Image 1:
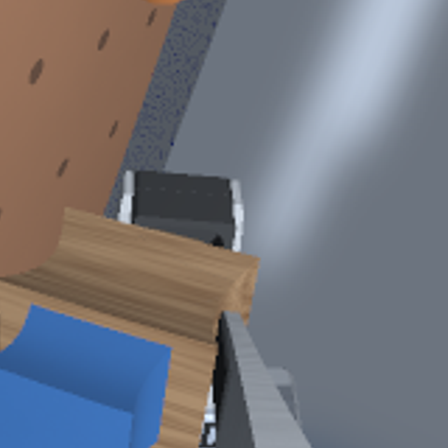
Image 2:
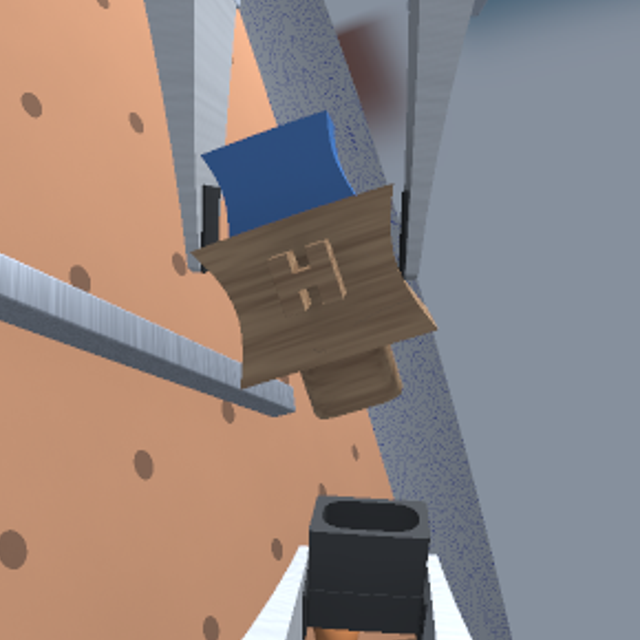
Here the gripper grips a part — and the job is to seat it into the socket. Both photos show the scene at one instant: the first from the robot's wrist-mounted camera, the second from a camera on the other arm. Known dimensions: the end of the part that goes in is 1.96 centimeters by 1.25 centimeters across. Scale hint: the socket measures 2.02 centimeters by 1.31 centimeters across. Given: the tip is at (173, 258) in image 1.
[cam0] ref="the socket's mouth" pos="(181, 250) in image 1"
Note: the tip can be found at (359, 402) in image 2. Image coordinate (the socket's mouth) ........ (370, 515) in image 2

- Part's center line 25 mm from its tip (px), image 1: (130, 323)
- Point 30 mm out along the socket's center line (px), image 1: (186, 327)
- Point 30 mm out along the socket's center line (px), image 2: (379, 376)
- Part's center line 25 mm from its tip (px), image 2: (322, 290)
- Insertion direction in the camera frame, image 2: [-0.04, 0.95, 0.31]
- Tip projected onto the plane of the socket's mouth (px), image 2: (354, 492)
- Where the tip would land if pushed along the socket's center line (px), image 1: (171, 208)

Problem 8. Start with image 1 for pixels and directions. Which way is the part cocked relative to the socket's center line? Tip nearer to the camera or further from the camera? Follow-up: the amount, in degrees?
3.1° further

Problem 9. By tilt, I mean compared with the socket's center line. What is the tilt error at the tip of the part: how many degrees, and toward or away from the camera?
3.1° away from the camera

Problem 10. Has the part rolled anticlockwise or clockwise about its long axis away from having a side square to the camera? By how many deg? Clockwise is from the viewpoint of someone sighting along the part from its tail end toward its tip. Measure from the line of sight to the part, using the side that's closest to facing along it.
21.7° anticlockwise

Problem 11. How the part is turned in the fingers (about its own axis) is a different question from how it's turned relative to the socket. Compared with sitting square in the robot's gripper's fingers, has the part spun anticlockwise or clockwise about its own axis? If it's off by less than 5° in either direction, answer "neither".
neither

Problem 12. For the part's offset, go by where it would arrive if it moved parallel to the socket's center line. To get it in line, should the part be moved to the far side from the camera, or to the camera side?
To the far side from the camera, 12 mm.

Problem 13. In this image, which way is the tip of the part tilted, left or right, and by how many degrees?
Right, 20.0 degrees

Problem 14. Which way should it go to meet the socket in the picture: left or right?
Right

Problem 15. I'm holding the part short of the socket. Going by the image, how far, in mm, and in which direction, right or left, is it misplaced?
2 mm, left

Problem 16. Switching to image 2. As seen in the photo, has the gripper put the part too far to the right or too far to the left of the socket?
It has put it too far to the left.

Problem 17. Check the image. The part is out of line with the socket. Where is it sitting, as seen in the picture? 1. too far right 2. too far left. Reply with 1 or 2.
2
